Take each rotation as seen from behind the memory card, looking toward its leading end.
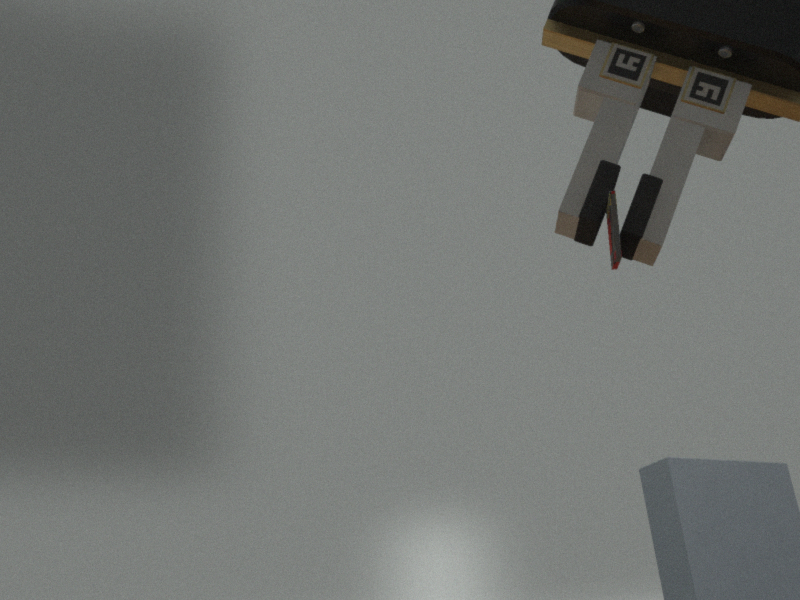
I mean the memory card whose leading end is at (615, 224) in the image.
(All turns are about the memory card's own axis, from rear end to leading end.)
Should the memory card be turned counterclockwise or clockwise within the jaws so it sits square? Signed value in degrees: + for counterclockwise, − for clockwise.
+25.1
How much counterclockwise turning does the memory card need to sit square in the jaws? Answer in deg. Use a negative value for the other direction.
+25.1
